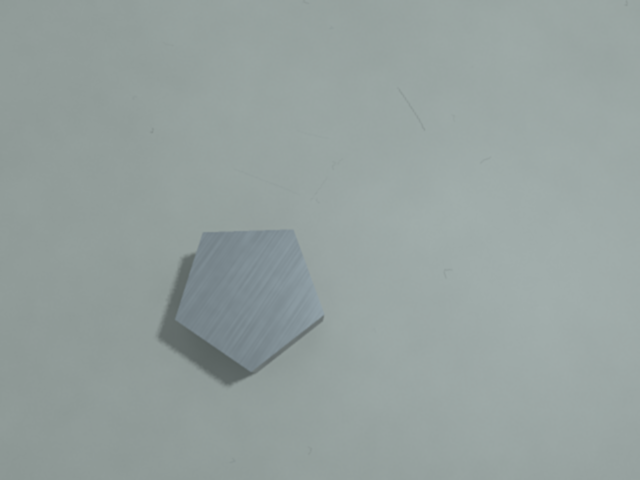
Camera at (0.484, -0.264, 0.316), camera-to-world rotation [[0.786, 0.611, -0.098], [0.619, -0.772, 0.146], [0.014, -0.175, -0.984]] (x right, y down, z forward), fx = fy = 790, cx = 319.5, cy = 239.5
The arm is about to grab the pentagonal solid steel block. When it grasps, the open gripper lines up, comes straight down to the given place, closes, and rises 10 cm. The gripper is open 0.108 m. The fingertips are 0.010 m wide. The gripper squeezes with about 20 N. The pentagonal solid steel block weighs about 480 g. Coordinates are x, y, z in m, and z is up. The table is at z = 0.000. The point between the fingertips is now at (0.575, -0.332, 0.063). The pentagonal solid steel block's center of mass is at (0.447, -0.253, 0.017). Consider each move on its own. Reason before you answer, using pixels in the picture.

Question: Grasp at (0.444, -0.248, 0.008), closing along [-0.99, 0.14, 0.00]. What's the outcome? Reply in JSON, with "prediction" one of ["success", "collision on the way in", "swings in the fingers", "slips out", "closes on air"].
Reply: Open fingertips: (164, 186) and (352, 384)
Their height above the table: 0.008 m
Way in: clear.
The fingers overlap it by 0.025 m from their tips.
Width at the pads: 0.050 m
Once gripped, the pads press on it head-on.
Weight: about 480 g
Center of mass: (252, 297), 0.006 m horizontally from the middle of where it's gripped
The pads can hold that.
Answer: {"prediction": "success"}

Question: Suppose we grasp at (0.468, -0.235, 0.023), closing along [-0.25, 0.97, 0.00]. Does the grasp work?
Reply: Open fingertips: (265, 427) and (381, 162)
Their height above the table: 0.023 m
Way in: clear.
The fingers overlap it by 0.010 m from their tips.
They meet a corner or a slope.
That's too steep for friction to hold.
Answer: No

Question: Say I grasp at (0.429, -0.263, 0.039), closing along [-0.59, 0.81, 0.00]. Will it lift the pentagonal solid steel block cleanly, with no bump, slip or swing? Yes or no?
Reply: Open fingertips: (180, 438) and (198, 134)
Their height above the table: 0.039 m
Way in: clear.
Between the pads: nothing. They close 0.006 m short of it.
Answer: No

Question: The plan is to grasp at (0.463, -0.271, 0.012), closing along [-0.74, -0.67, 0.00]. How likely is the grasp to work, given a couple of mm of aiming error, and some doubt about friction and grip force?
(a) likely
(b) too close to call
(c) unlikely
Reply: Open fingertips: (114, 369) and (398, 350)
Their height above the table: 0.012 m
Way in: clear.
The fingers overlap it by 0.021 m from their tips.
They meet a corner or a slope.
That's too steep for friction to hold.
Answer: c
